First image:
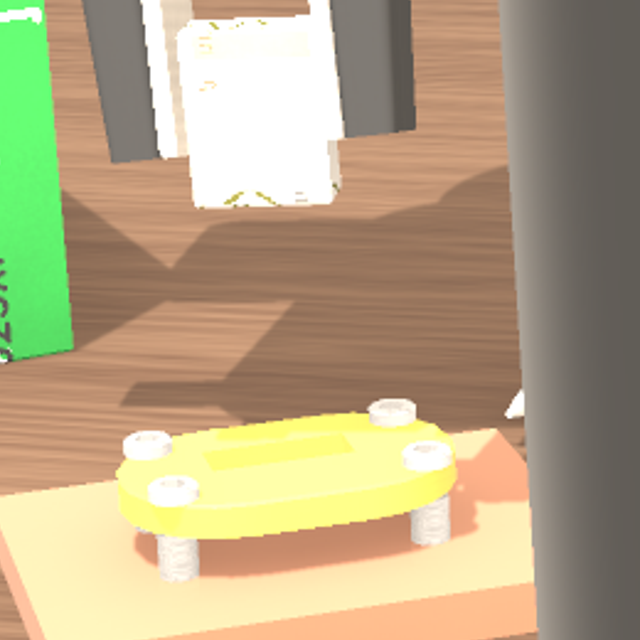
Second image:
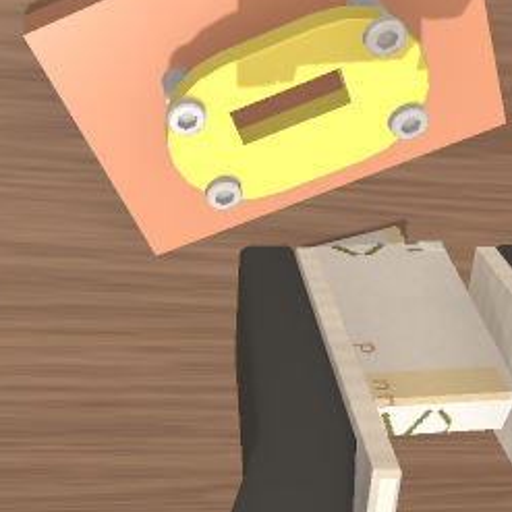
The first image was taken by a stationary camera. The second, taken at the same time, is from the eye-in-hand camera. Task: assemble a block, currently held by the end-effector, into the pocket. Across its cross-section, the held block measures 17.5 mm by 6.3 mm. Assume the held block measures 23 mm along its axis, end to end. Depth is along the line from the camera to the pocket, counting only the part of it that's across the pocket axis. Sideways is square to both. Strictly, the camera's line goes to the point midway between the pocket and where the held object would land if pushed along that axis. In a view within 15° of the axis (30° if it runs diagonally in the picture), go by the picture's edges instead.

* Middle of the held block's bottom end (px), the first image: [268, 200]
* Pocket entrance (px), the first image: [278, 452]
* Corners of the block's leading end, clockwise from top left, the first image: [208, 196], [336, 192], [329, 204], [199, 208]
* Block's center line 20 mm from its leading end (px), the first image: [253, 45]
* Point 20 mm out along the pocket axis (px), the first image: [268, 303]
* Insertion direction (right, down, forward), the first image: [0.04, 0.95, 0.30]
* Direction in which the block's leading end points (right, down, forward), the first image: [0.07, 0.95, 0.31]
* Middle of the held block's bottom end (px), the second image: [365, 259]
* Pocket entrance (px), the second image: [290, 107]
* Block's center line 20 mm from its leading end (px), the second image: [422, 395]
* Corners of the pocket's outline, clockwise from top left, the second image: [229, 112], [340, 67], [351, 102], [243, 145]
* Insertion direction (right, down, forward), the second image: [-0.09, -0.59, 0.80]
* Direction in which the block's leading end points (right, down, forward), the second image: [-0.06, -0.60, 0.80]
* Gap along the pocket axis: 33.7 mm
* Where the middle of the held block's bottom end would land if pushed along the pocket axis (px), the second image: [296, 108]
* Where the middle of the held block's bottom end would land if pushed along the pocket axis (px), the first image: [285, 452]
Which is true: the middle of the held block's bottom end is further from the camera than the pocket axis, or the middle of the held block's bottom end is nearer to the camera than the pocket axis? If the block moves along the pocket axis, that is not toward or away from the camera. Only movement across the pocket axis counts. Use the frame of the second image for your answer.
Further
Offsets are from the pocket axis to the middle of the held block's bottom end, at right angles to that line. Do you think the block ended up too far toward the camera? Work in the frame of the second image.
No
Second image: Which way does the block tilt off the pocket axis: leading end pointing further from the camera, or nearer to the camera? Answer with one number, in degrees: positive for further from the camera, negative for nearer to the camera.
0
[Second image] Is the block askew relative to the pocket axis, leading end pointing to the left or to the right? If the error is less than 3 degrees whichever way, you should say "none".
none
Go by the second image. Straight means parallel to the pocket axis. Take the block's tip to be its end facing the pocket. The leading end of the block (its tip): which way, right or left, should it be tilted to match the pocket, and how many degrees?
Left, 2°
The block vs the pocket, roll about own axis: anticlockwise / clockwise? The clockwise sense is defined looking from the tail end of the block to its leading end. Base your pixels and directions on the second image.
Clockwise
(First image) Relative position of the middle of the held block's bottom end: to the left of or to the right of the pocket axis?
Right
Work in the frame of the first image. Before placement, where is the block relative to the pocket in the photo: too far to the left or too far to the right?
It's too far to the right.
